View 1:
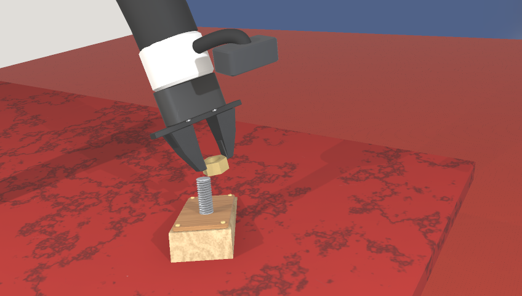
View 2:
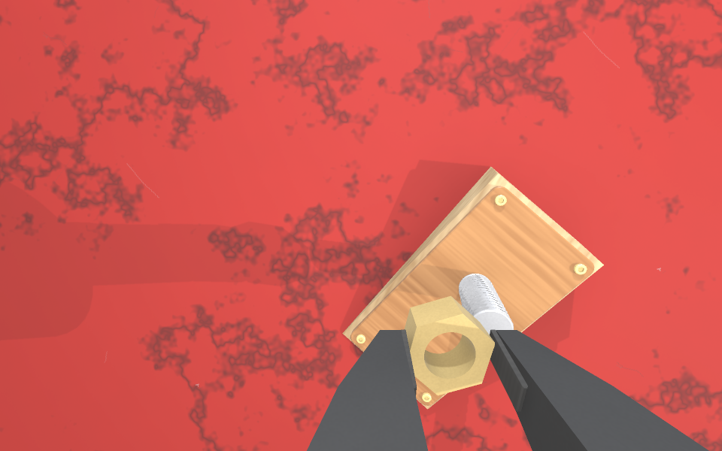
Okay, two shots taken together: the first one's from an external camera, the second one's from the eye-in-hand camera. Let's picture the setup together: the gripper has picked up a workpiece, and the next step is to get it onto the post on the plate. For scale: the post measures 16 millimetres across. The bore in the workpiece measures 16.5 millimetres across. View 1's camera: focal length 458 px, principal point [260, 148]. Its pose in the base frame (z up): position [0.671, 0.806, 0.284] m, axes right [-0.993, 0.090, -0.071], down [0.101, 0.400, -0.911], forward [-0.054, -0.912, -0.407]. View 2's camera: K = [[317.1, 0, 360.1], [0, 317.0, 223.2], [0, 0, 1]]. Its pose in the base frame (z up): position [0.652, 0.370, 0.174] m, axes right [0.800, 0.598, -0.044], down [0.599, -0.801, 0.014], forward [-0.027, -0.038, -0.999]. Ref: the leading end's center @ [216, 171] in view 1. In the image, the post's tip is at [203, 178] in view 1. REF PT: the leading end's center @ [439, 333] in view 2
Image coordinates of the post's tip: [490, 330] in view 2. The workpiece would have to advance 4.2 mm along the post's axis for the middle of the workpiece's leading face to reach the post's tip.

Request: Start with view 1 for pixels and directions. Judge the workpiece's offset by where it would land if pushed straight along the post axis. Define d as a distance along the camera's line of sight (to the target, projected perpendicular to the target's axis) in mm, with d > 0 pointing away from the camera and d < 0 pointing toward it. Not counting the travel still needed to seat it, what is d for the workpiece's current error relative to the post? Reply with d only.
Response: 10
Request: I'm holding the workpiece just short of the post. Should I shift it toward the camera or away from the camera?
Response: I should shift it toward the camera.
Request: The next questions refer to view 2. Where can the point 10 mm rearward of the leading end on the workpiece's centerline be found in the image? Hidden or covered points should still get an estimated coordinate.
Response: [446, 349]
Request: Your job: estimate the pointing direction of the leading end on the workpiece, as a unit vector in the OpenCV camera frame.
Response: [0.00, -0.19, 0.98]
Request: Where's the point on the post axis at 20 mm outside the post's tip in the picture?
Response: [503, 364]
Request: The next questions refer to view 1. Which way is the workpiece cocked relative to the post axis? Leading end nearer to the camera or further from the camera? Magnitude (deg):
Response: Further, 6 degrees
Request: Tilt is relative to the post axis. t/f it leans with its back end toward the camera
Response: true
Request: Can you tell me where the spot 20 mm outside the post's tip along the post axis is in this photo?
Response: [201, 160]
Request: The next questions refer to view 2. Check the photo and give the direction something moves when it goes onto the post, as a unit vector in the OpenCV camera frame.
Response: [0.20, -0.19, 0.96]
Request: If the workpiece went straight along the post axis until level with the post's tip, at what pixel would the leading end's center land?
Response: [439, 327]
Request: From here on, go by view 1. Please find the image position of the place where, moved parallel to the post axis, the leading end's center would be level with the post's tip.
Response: [216, 174]
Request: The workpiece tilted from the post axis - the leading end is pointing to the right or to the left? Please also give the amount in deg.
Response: Right, 10 degrees
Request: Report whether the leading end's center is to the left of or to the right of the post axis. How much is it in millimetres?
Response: Right, 15 mm
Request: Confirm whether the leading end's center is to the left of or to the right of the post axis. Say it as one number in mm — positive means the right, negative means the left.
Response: 15
